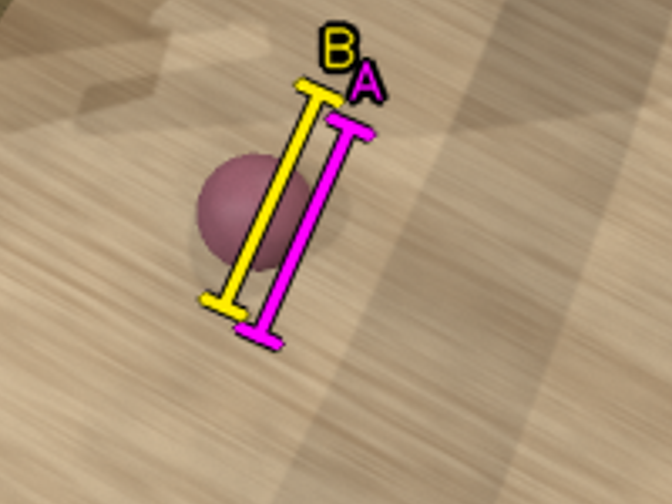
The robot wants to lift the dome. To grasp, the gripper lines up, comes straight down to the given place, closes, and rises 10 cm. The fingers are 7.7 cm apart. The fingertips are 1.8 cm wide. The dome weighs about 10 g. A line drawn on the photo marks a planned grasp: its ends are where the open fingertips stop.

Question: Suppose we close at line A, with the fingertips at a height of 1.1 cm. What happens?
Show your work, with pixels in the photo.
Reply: Open fingertips: [258, 335] and [350, 126]
Way in: clear.
The fingers overlap it by 0.7 cm from their tips.
They meet a corner or a slope.
That's too steep for friction to hold.
Answer: It slips out as the fingers close.
